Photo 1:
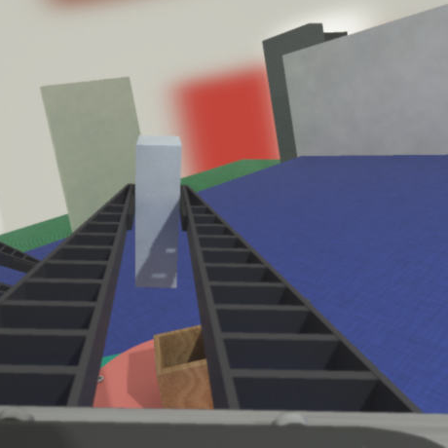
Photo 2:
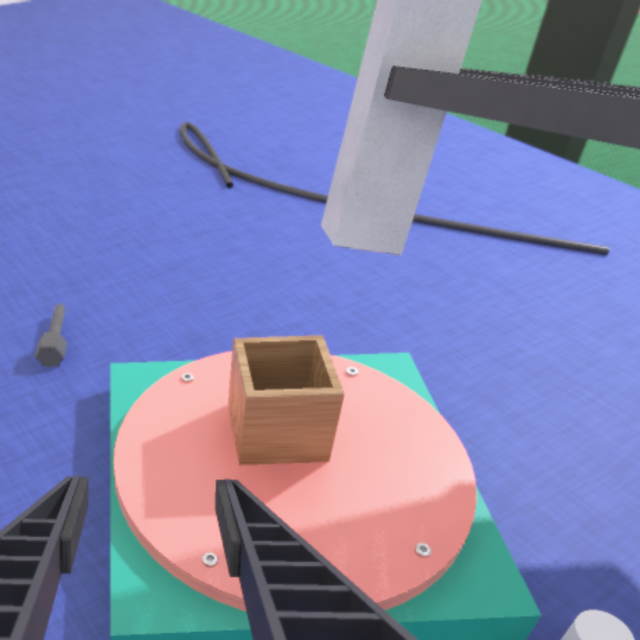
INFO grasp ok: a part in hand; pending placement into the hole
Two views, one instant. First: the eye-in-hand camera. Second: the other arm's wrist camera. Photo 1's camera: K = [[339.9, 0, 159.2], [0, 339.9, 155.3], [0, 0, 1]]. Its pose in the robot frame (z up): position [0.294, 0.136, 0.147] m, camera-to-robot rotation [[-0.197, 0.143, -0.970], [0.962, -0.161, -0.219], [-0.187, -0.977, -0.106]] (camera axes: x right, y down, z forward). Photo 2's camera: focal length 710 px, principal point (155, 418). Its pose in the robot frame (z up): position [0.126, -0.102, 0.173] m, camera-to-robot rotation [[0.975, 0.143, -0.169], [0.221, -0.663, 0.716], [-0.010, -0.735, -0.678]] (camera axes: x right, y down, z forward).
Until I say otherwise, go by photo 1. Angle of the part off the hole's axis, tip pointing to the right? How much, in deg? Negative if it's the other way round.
-11.2
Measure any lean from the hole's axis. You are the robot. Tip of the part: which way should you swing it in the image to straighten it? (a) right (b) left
a
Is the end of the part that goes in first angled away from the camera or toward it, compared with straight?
away
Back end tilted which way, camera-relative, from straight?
Toward the camera.
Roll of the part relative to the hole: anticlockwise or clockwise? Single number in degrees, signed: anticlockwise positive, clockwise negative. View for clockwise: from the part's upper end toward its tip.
-4.6
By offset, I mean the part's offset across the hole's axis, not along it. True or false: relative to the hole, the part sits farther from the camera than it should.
False
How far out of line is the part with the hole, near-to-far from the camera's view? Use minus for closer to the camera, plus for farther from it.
-13.9 mm
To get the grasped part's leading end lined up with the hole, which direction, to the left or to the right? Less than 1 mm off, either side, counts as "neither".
right
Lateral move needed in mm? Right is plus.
6.8 mm
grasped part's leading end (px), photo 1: (156, 276)
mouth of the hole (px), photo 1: (183, 346)
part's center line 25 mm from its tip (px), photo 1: (157, 229)
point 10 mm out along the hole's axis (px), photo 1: (180, 329)
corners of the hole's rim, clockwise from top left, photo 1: (158, 337), (201, 327), (211, 357), (161, 368)
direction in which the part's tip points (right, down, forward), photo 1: [-0.02, 0.97, 0.24]
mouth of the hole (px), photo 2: (286, 364)
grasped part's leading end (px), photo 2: (359, 241)
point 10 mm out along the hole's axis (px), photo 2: (289, 340)
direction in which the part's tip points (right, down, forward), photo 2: [-0.13, 0.85, 0.51]
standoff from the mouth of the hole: 49.0 mm
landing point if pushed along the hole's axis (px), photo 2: (332, 374)
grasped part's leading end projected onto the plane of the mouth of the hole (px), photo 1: (174, 367)
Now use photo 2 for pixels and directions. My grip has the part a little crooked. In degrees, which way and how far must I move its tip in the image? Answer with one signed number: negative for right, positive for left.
-4.7°
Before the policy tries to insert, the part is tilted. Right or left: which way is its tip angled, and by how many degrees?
Left, 4.7 degrees
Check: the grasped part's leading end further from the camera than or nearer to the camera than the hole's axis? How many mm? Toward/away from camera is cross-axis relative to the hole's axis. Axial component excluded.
2.0 mm nearer
